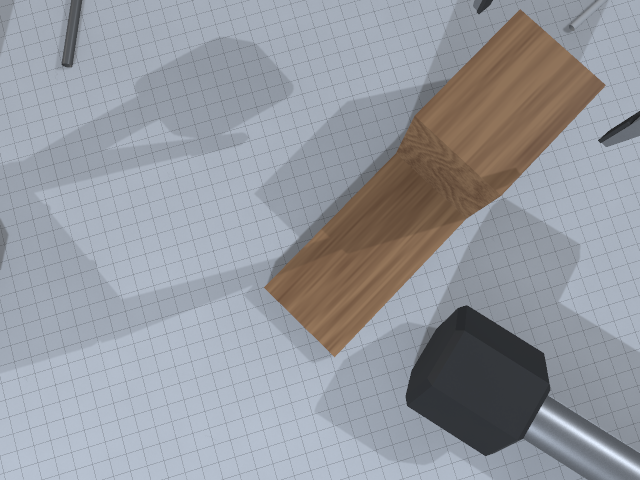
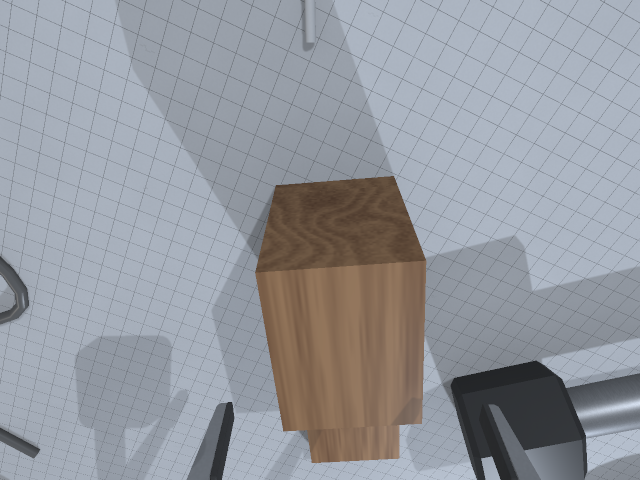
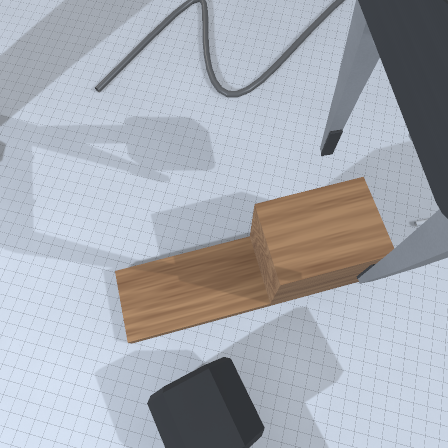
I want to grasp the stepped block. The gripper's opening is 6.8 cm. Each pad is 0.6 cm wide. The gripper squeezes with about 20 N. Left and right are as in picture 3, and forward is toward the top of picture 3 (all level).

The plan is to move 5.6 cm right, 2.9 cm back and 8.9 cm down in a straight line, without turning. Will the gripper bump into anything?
Yes.
